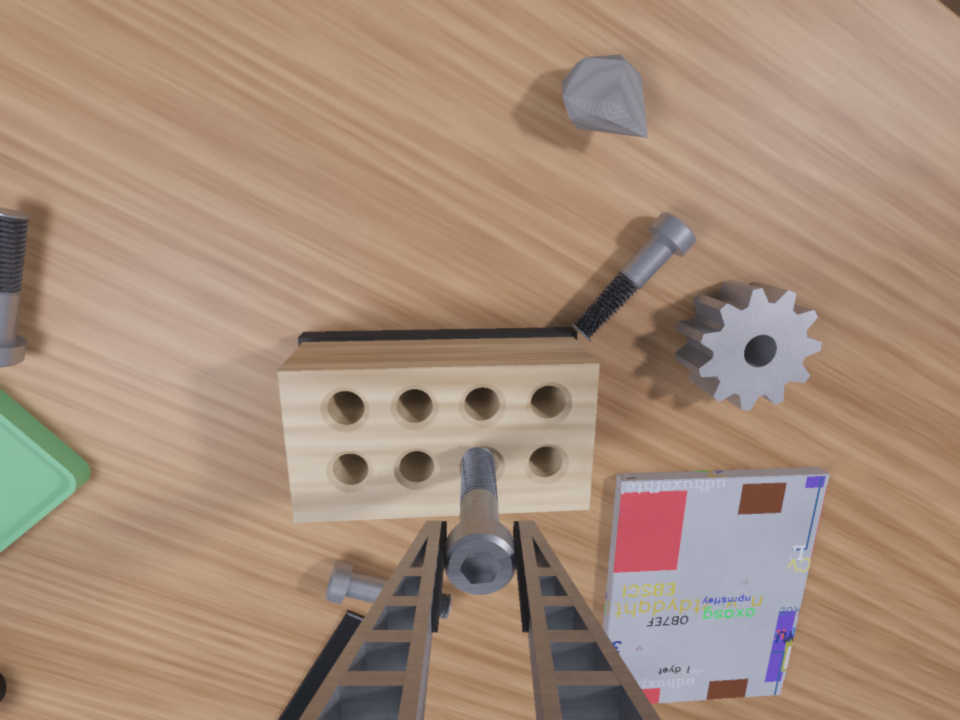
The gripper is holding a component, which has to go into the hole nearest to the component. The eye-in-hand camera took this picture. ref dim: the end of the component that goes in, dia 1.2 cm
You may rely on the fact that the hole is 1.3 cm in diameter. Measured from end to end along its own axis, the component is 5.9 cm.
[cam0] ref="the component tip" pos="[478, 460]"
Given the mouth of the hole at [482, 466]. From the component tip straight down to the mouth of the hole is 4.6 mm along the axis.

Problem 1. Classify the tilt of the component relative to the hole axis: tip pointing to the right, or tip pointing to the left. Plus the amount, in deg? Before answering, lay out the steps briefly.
Tip at [478, 460]
50 mm back along its center line: [479, 546]
If it were straight, that would be at [492, 547]
The difference has a component of 12.5 px to the left
At about 3.71 px/mm, that's 12.5 / 3.71 = 3.4 mm
Its rear end leans asin(3.4 / 50) = 4° that way, so its tip points to the right
Final answer: 4 degrees right

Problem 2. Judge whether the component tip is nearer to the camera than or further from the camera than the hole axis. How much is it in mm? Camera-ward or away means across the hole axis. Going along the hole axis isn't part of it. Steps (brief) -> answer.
Tip at [478, 460], hole at [482, 466]
Gap along the axis ≈ 4.6 mm
Pushed straight in, it lands at [477, 455]
Its miss has a component of 12.5 px nearer to the camera
Scale that way ≈ 2.44 px/mm
Offset = 12.5 / 2.44 = 5.1 mm
Final answer: 5.1 mm nearer

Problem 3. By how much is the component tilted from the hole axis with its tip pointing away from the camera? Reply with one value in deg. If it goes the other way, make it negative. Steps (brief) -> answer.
Tip at [478, 460]
50 mm back along its center line: [479, 546]
If it were straight, that would be at [492, 547]
The difference has a component of 3.3 px nearer to the camera
At about 3.15 px/mm, that's 3.3 / 3.15 = 1.0 mm
Its rear end leans asin(1.0 / 50) = 1° that way, so its tip points further from the camera
Final answer: 1

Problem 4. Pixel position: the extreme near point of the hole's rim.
[479, 451]

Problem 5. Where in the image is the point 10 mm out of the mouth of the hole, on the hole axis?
[484, 480]

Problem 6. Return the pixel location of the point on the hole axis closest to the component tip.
[483, 472]
